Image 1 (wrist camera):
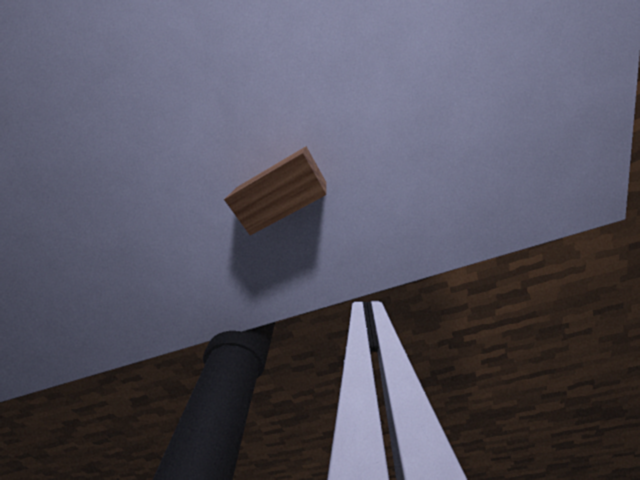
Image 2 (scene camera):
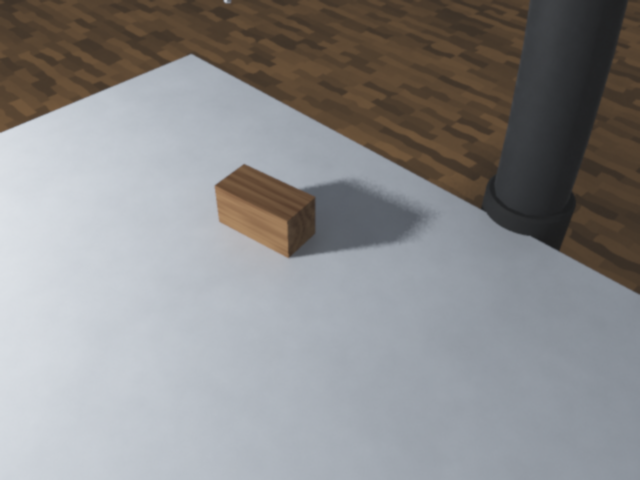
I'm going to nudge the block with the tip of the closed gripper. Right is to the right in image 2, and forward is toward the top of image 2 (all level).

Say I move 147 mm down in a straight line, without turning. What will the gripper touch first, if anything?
Nothing
